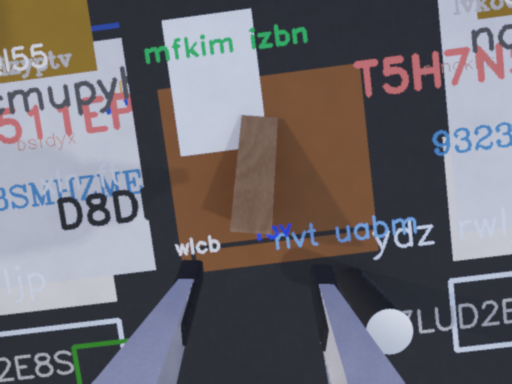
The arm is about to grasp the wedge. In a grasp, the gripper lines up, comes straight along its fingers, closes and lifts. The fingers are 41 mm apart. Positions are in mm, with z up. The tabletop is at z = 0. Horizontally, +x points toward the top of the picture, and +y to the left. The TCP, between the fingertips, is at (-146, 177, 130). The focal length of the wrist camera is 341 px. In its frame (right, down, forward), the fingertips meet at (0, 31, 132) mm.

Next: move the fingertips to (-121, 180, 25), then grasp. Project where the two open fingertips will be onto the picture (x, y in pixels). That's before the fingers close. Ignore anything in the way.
(224, 188) and (283, 190)

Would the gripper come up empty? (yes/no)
no

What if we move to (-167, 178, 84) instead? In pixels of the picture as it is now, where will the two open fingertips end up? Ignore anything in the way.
(216, 282) and (294, 285)

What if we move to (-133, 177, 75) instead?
(219, 215) and (295, 218)

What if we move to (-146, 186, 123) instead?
(185, 264) and (286, 268)
